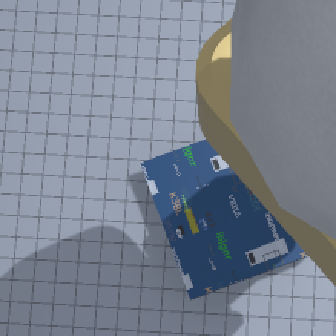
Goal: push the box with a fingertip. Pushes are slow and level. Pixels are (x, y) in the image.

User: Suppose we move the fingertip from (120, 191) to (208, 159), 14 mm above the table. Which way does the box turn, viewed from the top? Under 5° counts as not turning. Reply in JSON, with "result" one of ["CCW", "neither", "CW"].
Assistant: {"result": "CW"}
